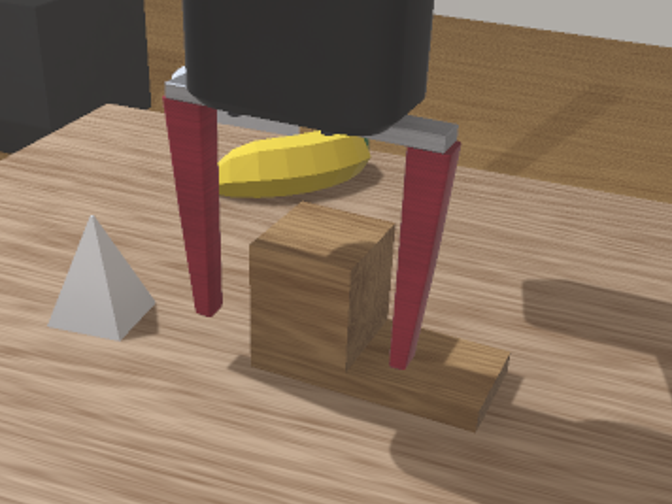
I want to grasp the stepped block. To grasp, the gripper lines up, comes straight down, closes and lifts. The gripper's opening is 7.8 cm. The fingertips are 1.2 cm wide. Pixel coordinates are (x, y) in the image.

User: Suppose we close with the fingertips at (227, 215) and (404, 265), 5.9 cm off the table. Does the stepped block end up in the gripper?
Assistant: No.
